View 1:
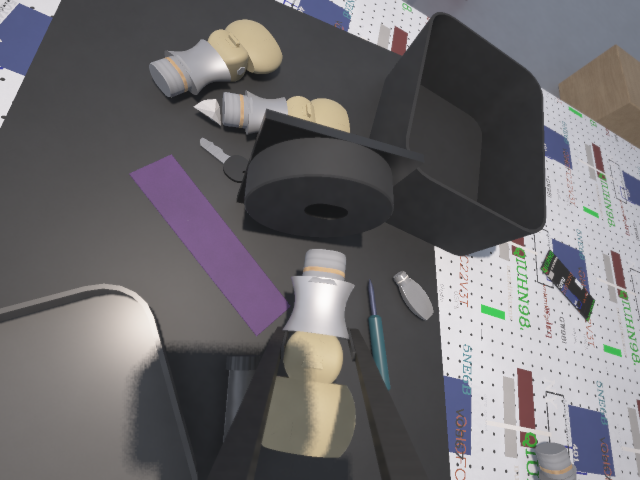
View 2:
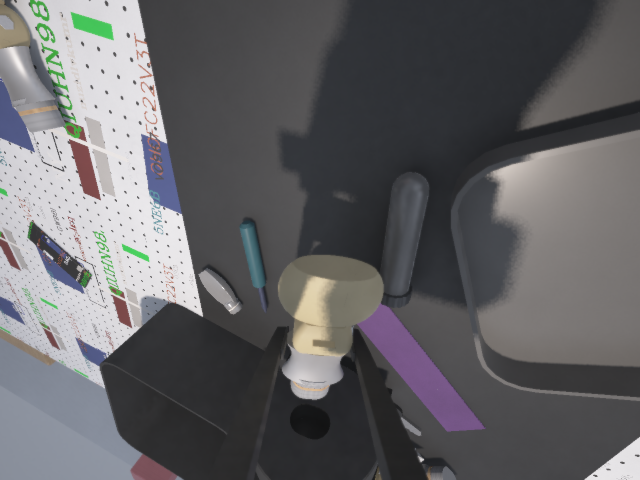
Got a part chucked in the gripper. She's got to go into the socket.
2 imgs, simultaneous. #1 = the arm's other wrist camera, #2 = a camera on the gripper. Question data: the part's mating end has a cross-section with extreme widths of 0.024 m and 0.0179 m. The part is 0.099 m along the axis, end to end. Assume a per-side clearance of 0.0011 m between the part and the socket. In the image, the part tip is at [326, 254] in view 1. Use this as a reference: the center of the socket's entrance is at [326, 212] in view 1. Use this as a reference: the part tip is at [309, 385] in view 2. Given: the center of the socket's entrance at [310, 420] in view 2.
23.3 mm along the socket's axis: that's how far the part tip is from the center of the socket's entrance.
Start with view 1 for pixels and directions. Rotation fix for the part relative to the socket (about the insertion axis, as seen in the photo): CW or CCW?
CW
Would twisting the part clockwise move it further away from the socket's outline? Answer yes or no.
No
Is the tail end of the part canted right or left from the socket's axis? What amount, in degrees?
Left, 6 deg
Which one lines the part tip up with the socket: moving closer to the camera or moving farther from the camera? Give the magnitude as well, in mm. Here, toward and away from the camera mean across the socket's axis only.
Closer, 9.5 mm
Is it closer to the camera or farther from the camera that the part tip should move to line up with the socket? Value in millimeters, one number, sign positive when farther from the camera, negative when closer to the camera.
-9.5
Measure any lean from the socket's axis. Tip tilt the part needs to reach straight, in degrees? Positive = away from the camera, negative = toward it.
-4°
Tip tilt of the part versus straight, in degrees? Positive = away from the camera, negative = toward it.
+4°
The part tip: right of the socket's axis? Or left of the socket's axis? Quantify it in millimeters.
Right, 0.6 mm
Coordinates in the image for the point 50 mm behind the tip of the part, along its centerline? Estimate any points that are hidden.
[315, 343]
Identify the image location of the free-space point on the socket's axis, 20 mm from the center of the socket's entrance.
[325, 244]
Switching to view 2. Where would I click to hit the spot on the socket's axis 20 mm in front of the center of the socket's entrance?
[310, 403]
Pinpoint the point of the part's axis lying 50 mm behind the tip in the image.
[320, 335]
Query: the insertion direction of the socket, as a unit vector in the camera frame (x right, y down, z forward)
[-0.04, 0.84, 0.55]
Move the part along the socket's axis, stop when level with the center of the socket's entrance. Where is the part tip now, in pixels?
[309, 405]
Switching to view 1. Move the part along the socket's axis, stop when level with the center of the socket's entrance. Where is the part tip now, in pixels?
[327, 218]
